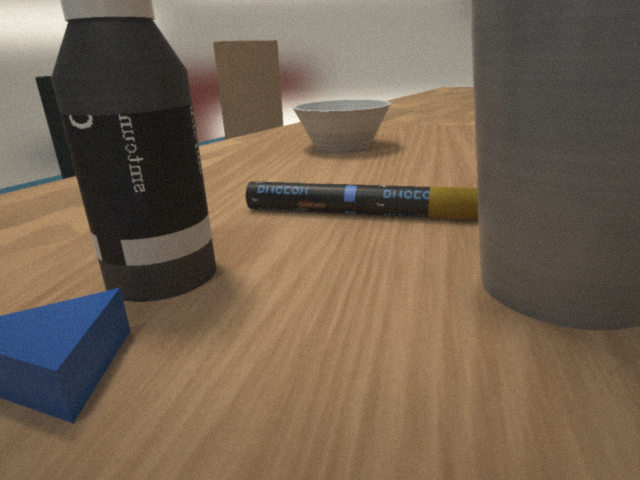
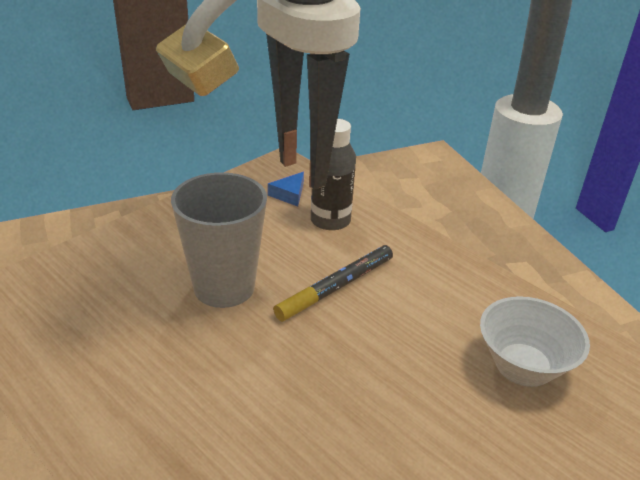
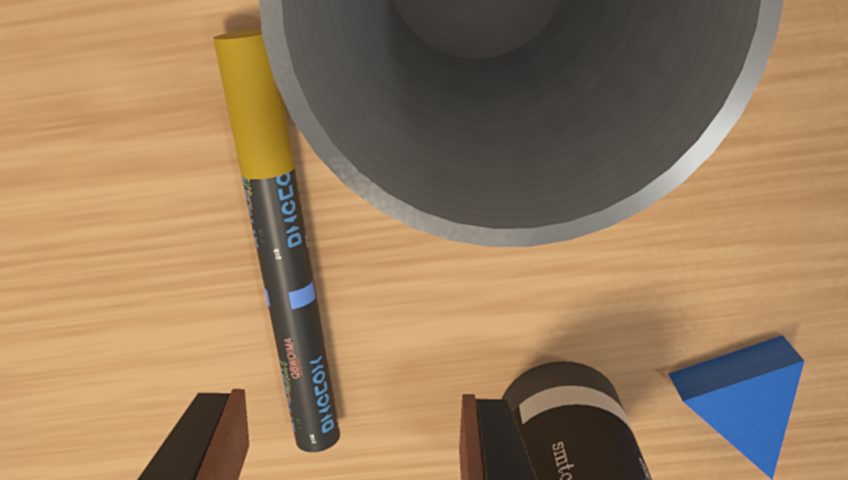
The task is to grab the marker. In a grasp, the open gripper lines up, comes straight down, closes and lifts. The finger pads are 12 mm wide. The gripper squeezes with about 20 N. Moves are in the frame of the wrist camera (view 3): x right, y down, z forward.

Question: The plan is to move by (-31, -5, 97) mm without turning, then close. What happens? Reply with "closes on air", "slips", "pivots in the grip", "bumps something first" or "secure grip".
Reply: closes on air

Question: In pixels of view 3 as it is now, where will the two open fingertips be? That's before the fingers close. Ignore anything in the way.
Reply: (220, 323) and (341, 326)

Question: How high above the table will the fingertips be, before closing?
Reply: 25 mm

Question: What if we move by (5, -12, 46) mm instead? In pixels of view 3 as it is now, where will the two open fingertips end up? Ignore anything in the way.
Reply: (314, 320) and (471, 324)

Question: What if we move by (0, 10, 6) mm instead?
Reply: (256, 465) and (458, 469)

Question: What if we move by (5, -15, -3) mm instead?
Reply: (275, 334) and (493, 339)
